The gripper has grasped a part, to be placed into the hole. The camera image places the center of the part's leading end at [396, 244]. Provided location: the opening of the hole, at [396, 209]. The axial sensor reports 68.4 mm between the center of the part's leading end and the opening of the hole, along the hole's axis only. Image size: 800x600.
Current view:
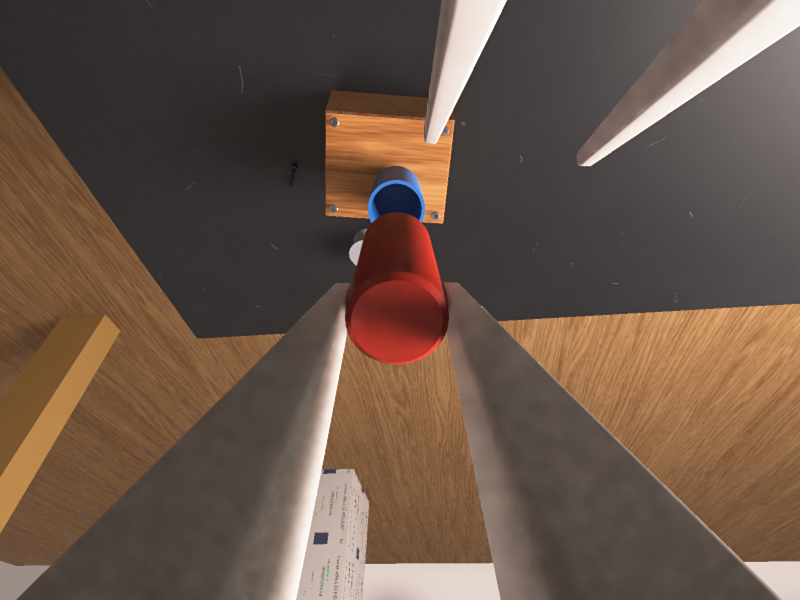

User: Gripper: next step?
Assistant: It's lined up and straight, so push it straight in.
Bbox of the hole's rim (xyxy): [371, 183, 421, 234]
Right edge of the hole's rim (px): [421, 209]
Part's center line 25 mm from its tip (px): [396, 264]
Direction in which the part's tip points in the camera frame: [-0.01, -0.40, 0.91]
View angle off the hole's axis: 12°
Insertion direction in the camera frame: [-0.01, -0.40, 0.91]
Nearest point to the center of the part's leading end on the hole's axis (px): [396, 244]
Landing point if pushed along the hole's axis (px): [396, 209]
